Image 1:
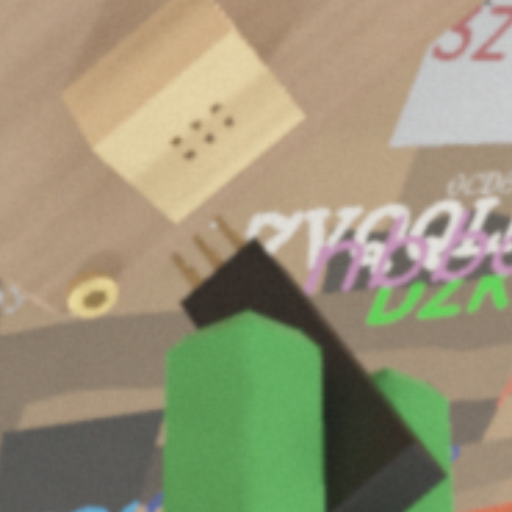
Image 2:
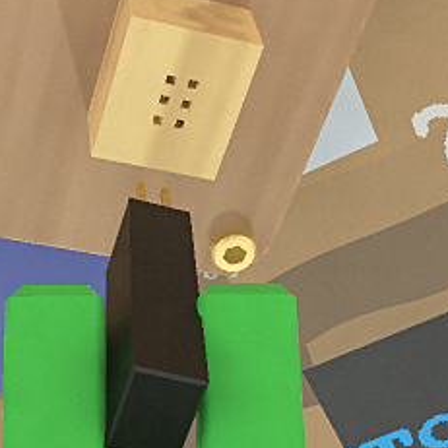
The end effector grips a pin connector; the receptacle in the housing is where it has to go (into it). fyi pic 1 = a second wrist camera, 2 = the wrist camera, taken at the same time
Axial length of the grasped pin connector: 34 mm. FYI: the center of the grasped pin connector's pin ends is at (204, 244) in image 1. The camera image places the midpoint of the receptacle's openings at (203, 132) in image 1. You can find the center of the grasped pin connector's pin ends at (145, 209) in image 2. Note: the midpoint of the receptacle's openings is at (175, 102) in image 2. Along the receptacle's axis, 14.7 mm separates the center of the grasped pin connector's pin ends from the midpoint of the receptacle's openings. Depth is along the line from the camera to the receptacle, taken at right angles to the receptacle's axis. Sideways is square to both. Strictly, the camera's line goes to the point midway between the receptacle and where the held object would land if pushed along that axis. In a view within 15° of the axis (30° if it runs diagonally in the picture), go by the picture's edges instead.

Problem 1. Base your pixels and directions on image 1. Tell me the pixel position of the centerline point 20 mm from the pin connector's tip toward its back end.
(303, 381)
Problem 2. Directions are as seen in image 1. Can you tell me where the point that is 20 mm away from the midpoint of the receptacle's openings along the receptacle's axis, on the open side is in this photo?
(290, 263)
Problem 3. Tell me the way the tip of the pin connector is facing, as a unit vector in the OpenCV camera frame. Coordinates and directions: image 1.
[-0.45, -0.62, 0.64]
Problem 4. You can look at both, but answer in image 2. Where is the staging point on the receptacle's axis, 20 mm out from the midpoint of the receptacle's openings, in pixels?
(197, 202)
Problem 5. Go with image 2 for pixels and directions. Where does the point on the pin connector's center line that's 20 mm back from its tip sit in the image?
(150, 318)
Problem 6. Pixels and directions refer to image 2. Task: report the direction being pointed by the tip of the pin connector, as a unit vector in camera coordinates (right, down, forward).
[-0.02, -0.56, 0.83]
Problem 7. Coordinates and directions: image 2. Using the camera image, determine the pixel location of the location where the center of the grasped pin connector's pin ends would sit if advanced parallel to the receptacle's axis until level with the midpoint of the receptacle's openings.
(134, 136)
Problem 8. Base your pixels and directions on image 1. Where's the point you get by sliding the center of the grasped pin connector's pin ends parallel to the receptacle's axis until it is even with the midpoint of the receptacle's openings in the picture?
(144, 148)
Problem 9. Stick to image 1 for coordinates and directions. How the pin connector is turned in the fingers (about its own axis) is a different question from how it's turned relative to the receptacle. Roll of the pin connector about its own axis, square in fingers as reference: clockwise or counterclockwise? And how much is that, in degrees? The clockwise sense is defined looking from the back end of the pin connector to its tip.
16° clockwise
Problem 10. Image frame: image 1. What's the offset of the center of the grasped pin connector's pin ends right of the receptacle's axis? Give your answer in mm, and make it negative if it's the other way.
-6
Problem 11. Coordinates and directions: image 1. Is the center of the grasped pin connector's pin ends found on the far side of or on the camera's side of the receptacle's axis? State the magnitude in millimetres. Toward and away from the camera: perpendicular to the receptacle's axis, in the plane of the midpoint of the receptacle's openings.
2 mm to the camera's side
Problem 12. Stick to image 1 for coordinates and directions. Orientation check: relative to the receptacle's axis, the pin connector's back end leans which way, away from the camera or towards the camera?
Towards
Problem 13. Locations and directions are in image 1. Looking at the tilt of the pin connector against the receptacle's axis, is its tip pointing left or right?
Left
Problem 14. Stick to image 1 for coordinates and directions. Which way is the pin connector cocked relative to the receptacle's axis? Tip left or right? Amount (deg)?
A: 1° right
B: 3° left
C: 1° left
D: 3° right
B
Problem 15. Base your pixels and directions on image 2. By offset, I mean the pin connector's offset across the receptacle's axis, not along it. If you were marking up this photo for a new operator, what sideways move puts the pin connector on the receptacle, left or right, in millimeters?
Right, 5 mm
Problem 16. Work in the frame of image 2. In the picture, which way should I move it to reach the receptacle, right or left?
right
